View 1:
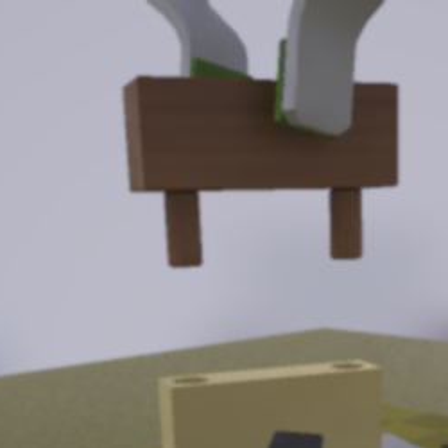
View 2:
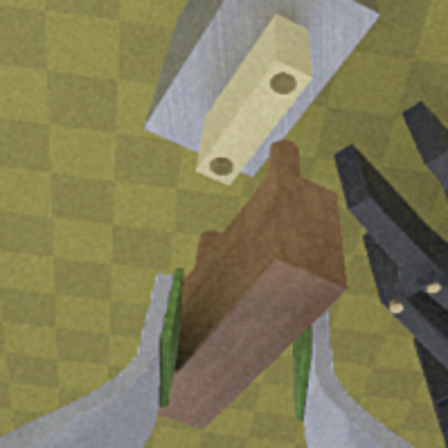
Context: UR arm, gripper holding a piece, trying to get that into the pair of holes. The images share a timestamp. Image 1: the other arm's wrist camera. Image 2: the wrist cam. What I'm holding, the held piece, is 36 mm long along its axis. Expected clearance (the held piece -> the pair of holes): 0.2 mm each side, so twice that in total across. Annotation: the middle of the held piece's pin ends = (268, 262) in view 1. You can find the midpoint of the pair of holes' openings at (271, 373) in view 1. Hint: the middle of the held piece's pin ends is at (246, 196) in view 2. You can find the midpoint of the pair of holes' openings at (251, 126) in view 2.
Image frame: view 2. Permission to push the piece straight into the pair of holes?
Yes. It's lined up and straight, so slide it straight in.

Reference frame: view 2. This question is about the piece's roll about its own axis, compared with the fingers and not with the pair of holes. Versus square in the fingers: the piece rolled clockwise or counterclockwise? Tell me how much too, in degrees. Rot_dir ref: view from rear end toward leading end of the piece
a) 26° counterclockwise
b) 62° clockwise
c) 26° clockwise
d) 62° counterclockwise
c
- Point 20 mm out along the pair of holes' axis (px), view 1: (268, 281)
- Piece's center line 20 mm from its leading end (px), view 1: (265, 165)
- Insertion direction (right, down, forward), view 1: [0.02, 0.97, 0.24]
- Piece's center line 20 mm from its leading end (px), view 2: (241, 274)
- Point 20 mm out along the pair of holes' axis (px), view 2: (247, 183)
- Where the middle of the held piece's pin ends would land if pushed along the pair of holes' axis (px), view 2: (251, 126)
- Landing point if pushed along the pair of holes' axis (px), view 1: (272, 372)
